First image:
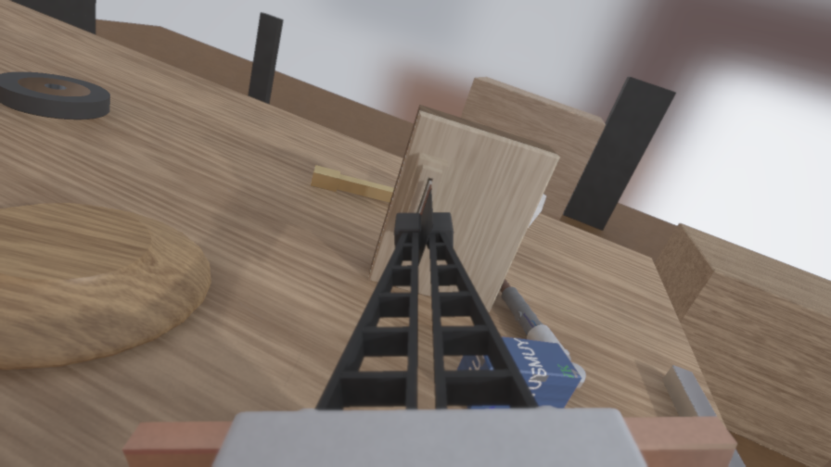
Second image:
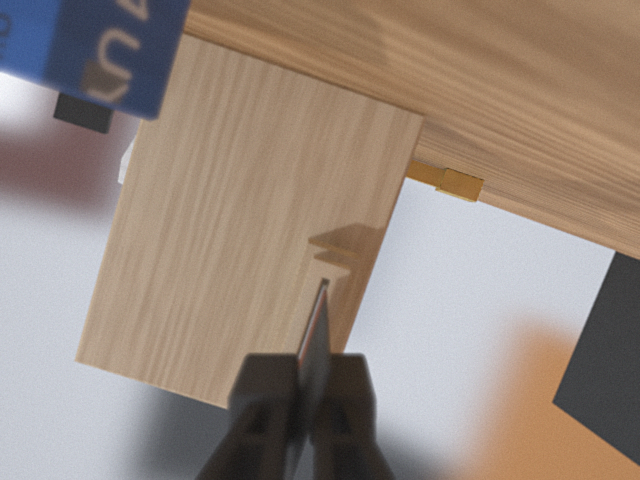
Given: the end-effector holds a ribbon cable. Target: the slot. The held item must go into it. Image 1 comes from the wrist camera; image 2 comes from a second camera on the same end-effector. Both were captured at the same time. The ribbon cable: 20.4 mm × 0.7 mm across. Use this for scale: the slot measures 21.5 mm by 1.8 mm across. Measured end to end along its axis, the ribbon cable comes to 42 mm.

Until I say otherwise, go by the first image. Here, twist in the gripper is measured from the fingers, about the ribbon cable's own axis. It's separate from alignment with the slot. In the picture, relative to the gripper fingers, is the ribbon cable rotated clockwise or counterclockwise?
It's rotated clockwise.
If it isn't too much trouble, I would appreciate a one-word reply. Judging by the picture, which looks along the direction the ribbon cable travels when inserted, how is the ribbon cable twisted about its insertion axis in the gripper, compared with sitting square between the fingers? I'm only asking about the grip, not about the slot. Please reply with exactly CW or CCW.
CW
